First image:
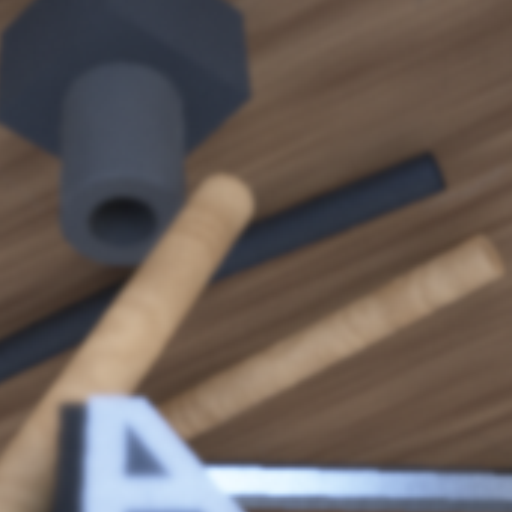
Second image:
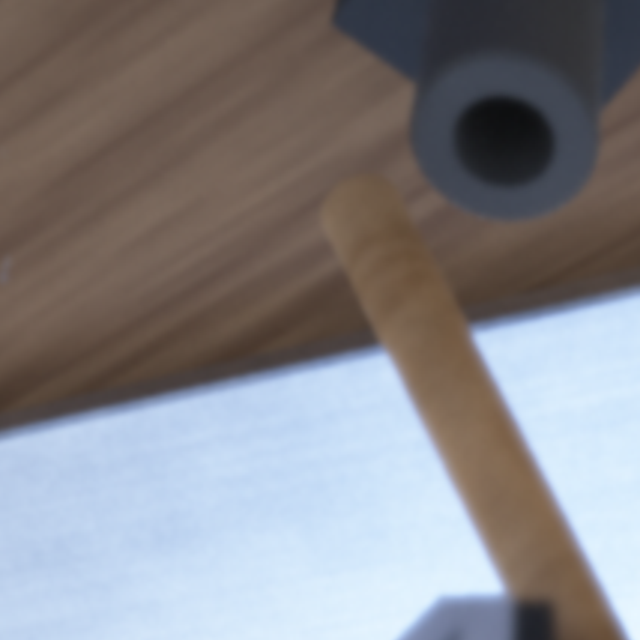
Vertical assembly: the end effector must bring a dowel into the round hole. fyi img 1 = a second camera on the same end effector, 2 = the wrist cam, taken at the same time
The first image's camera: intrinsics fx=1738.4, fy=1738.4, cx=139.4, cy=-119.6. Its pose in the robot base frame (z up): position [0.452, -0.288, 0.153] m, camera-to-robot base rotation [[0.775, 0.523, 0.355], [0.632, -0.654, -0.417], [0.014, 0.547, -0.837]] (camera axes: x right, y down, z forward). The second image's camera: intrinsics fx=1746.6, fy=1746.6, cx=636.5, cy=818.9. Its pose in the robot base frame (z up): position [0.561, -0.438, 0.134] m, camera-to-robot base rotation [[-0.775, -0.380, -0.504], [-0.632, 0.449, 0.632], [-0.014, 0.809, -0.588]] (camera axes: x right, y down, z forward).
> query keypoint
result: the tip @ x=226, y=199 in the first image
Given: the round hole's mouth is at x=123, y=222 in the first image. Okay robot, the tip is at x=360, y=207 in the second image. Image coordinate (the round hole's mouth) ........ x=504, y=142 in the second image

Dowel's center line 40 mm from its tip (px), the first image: x=31, y=477
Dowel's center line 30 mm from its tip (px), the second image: x=532, y=547
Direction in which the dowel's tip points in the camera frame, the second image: [-0.41, -0.82, 0.41]
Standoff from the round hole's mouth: 1.3 mm
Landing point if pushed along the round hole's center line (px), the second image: x=362, y=195
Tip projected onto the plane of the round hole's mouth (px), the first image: x=225, y=189
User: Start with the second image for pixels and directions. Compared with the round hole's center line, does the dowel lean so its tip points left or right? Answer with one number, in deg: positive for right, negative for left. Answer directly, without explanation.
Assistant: -26
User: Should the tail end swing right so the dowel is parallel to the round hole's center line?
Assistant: No
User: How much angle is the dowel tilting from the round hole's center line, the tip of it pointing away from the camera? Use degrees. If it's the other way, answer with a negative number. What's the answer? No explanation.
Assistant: -4
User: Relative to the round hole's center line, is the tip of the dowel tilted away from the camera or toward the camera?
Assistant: Toward
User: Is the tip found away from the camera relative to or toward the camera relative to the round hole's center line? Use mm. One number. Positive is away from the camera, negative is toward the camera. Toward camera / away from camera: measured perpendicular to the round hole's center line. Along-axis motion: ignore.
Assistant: 6.1
